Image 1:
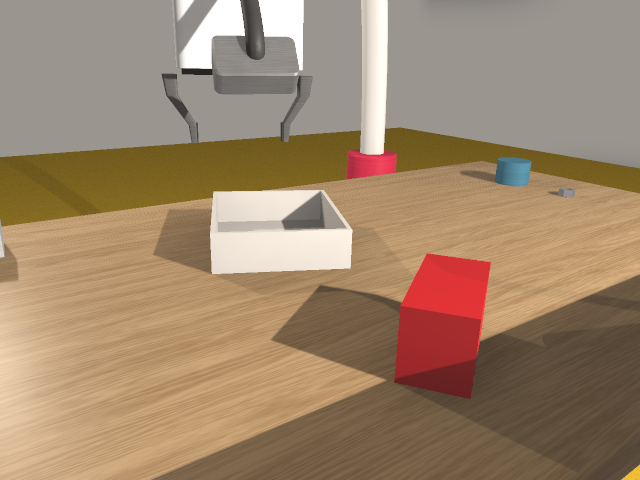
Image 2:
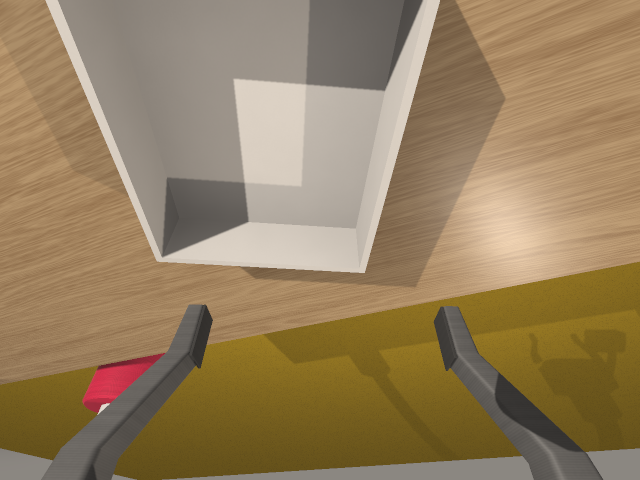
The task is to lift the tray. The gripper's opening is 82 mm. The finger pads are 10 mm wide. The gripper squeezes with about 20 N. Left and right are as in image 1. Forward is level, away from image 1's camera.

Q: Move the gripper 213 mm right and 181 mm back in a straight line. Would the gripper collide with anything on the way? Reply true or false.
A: false
